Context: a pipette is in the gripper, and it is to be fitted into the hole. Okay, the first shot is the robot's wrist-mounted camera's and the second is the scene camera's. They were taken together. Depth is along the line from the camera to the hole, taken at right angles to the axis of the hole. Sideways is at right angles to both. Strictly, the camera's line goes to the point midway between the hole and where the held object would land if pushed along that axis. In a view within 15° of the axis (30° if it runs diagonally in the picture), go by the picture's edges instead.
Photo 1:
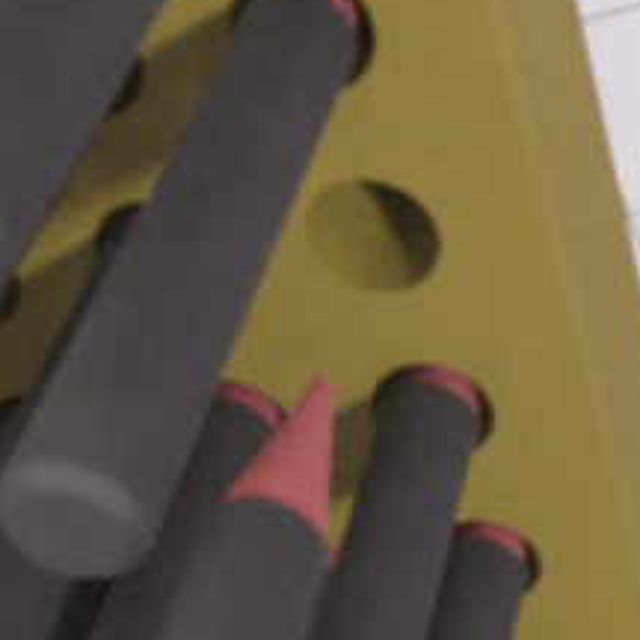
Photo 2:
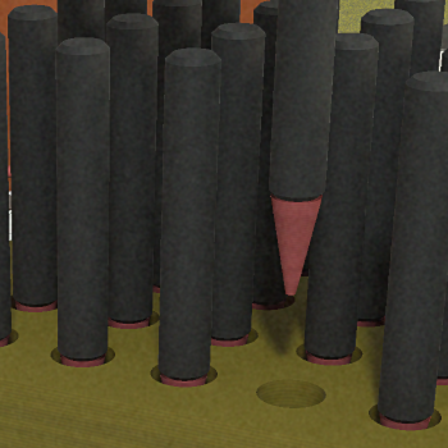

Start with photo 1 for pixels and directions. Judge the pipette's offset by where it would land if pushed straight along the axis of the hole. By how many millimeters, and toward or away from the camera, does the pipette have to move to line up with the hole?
1 mm toward the camera.

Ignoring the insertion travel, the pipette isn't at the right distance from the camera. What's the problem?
It's too far from the camera.
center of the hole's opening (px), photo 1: (373, 237)
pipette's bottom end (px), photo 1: (323, 383)
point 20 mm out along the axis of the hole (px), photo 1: (316, 395)
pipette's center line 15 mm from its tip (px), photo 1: (274, 521)
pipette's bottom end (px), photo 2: (290, 293)
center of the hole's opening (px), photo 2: (291, 393)
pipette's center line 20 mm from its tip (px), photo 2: (297, 171)
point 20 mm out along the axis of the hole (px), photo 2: (298, 278)
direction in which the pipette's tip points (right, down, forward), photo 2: [0.03, 0.89, 0.45]
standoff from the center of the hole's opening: 17 mm
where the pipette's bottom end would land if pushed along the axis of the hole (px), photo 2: (284, 391)
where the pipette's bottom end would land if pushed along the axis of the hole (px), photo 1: (371, 250)

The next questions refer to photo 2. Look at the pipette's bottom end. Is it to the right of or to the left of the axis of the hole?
left
